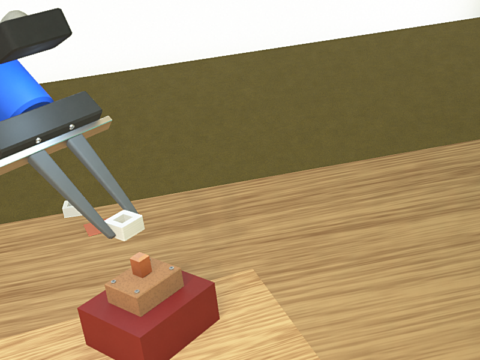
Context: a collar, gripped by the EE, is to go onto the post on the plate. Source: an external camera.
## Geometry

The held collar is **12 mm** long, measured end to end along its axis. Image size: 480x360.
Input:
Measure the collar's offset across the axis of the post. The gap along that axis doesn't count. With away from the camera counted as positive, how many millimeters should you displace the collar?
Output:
-10 mm

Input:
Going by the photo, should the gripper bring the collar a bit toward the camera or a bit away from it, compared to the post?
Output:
A bit toward the camera, 10 mm.
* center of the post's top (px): (139, 255)
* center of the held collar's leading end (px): (125, 232)
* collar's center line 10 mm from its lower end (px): (123, 221)
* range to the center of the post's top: 54.8 cm
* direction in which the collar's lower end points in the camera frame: [0.11, 0.90, 0.41]
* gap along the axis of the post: 18 mm
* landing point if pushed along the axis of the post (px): (129, 251)
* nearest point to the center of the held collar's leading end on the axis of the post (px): (135, 235)
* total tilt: 1 degree
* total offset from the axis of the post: 12 mm
